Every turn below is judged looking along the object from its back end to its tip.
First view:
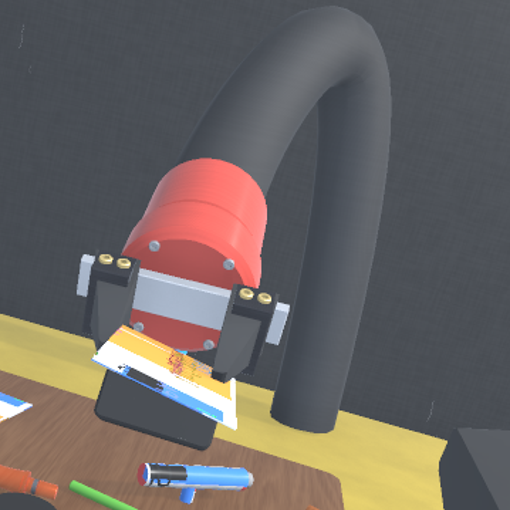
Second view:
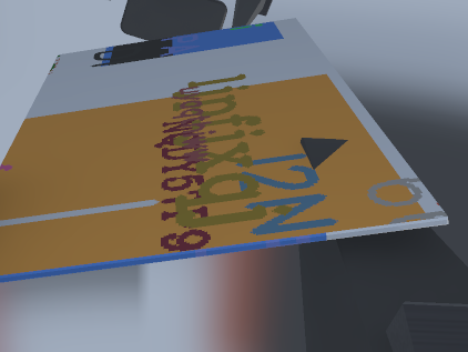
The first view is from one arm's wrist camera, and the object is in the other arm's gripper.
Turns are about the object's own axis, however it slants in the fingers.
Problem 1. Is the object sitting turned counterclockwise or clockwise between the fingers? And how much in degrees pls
counterclockwise, 11.9 degrees
